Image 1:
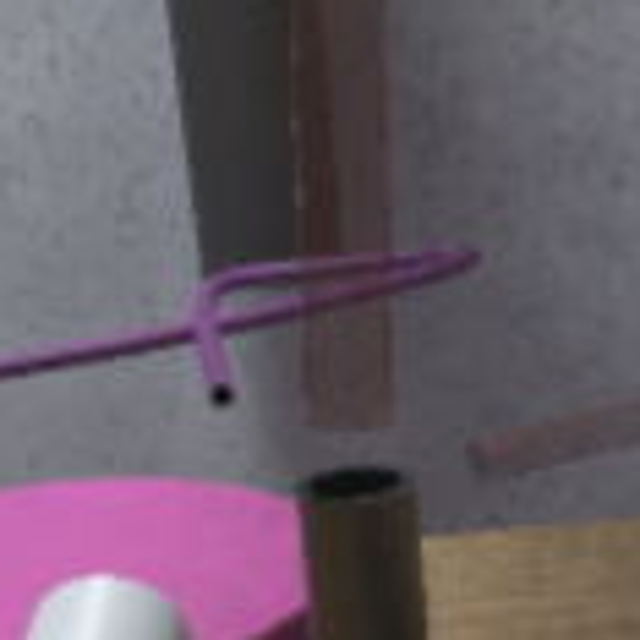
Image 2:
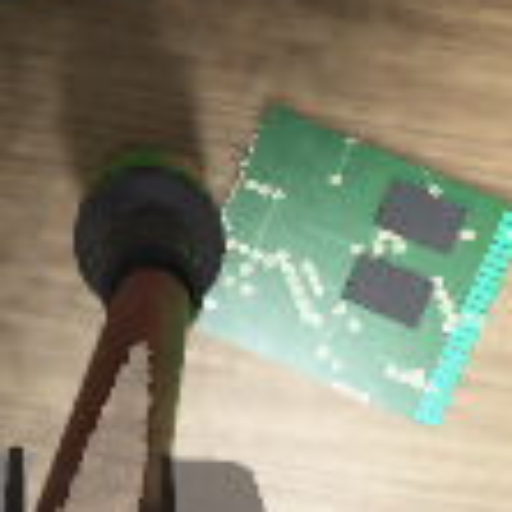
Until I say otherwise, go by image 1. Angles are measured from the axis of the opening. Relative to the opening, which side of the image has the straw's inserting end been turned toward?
Left
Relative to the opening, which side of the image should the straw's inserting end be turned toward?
Right
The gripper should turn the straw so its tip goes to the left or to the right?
So the tip goes to the right.
